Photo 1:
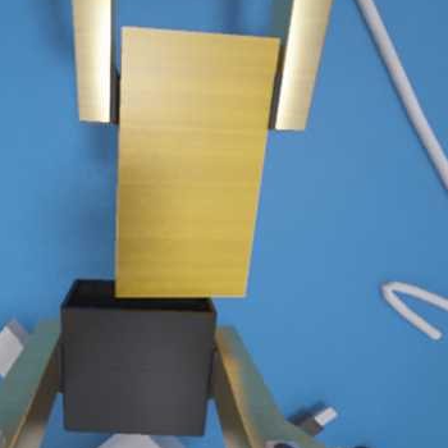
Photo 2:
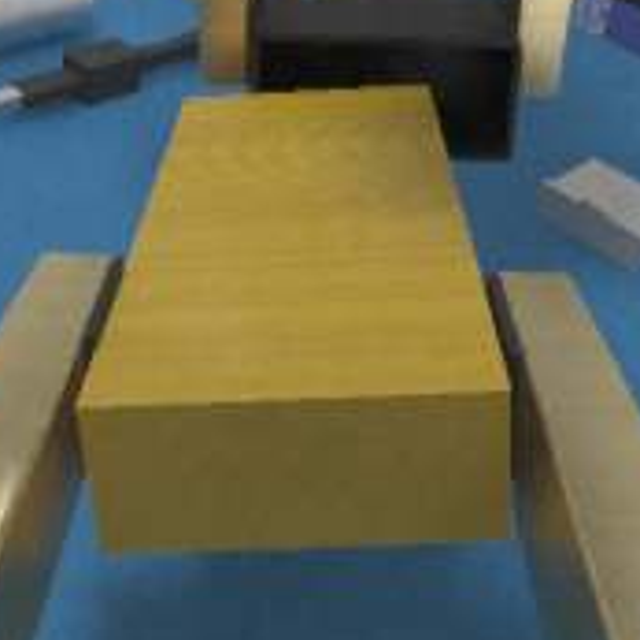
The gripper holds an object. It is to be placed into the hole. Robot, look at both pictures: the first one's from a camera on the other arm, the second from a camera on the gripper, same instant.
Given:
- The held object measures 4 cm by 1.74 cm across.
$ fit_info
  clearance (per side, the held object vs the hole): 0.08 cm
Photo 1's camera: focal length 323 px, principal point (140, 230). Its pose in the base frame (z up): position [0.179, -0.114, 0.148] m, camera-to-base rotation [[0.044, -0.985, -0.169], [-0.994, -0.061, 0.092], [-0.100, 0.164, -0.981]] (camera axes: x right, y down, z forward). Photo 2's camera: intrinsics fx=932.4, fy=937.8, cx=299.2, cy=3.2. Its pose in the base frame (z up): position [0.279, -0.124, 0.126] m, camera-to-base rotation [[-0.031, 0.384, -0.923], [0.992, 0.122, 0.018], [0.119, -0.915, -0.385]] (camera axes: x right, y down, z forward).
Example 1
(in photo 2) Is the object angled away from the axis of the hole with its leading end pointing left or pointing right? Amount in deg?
0 degrees
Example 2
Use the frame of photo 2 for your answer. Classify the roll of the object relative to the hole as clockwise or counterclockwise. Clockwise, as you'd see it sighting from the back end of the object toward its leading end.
Counterclockwise
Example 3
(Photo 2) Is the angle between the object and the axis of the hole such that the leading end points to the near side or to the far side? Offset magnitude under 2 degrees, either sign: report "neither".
neither
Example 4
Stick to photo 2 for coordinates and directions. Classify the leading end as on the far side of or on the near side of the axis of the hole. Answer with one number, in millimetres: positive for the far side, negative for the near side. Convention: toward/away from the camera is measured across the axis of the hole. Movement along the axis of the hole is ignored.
6.5
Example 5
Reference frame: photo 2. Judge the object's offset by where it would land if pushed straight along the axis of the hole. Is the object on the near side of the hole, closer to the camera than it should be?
No
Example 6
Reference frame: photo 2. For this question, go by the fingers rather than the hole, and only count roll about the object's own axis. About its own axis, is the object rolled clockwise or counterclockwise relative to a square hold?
Counterclockwise
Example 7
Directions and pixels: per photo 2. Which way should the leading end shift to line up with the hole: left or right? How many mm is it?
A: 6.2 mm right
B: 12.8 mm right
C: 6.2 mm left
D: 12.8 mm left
B
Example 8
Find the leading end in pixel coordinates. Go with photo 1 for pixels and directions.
(176, 285)
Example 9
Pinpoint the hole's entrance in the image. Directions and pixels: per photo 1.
(139, 294)
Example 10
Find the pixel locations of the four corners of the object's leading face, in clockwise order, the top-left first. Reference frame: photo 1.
(115, 274), (225, 274), (244, 296), (116, 297)
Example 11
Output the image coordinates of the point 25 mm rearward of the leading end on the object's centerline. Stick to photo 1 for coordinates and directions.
(181, 211)
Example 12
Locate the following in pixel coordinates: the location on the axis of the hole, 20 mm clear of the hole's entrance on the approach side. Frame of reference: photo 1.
(141, 232)
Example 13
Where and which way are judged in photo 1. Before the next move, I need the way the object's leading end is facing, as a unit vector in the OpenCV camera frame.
[-0.04, 0.97, 0.26]
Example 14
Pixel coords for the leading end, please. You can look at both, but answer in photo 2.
(309, 139)
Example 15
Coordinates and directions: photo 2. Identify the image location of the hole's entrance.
(384, 98)
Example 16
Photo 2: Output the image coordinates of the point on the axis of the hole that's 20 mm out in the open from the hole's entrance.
(393, 154)
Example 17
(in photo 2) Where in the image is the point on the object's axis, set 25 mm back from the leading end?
(306, 217)
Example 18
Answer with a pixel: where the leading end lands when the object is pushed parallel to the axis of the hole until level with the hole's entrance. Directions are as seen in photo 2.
(309, 138)
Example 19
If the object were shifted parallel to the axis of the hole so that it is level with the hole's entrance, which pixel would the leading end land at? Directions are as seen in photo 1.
(176, 285)
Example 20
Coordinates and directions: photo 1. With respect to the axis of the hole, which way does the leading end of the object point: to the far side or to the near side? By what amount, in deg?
0 degrees
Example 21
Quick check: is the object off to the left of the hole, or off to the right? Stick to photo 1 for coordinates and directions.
It's off to the right.
